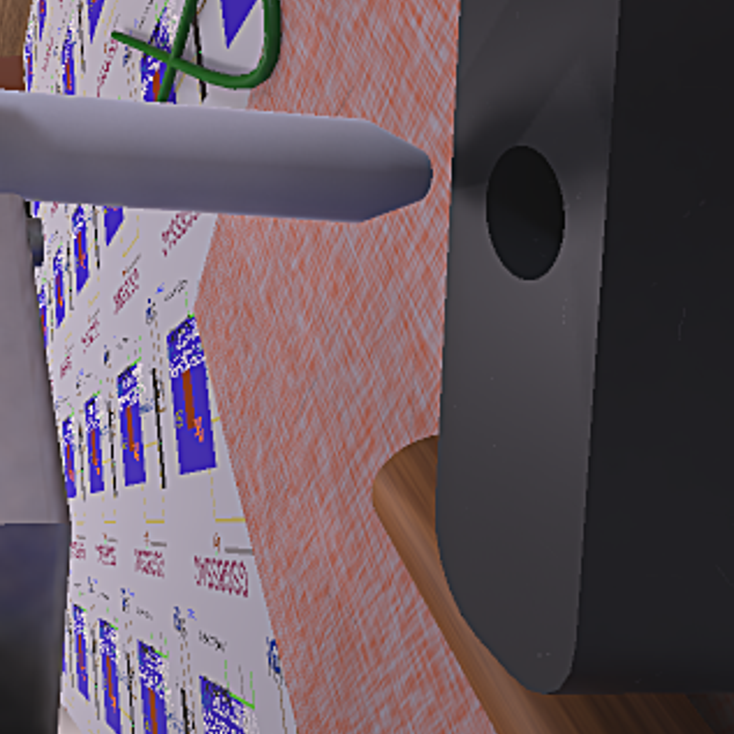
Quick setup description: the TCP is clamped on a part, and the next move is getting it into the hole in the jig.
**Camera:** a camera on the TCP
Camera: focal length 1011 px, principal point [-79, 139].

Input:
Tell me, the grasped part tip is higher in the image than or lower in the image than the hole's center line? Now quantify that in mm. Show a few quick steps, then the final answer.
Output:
Tip at [415, 175], hole at [522, 212]
Gap along the axis ≈ 4.4 mm
Pushed straight in, it lands at [446, 175]
Its miss has a component of 38.7 px up in the image
Scale that way ≈ 7.45 px/mm
Offset = 38.7 / 7.45 = 5.2 mm
Answer: 5.2 mm higher

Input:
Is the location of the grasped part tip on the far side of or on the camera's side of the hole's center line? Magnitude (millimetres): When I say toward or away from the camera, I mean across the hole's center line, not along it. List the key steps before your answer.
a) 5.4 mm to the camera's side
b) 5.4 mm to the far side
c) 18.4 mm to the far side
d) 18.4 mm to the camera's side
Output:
Tip at [415, 175], hole at [522, 212]
Gap along the axis ≈ 4.4 mm
Pushed straight in, it lands at [446, 175]
Its miss has a component of 74.3 px away from the camera
Scale that way ≈ 4.03 px/mm
Offset = 74.3 / 4.03 = 18.4 mm
Answer: c

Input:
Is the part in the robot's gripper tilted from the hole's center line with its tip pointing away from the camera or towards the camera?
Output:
away

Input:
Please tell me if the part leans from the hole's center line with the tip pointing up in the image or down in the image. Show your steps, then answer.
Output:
Tip at [415, 175]
50 mm back along its center line: [78, 150]
If it were straight, that would be at [67, 180]
The difference has a component of 28.9 px up in the image
At about 7.08 px/mm, that's 28.9 / 7.08 = 4.1 mm
Its rear end leans asin(4.1 / 50) = 5° that way, so its tip points down in the image
Answer: down

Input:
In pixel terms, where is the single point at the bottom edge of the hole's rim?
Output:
[526, 280]

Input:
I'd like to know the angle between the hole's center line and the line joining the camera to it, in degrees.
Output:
60

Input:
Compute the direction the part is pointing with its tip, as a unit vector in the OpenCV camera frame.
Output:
[0.99, 0.07, 0.12]
